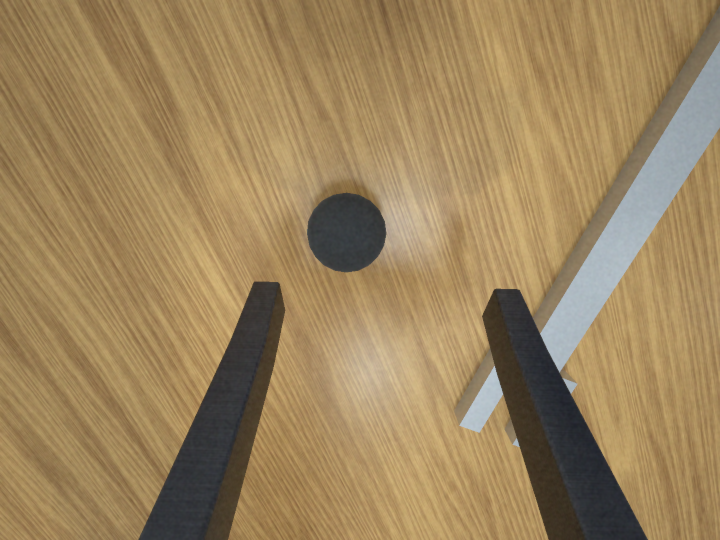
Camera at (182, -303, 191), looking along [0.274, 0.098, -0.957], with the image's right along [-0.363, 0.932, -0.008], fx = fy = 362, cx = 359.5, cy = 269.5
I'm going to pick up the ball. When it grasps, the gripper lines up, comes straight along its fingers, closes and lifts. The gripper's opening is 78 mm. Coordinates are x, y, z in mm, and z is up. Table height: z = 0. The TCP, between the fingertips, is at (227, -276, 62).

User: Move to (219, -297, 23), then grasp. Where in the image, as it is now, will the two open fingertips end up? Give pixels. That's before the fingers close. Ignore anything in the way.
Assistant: (262, 237) and (427, 242)

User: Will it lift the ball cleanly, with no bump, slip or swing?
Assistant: Yes.
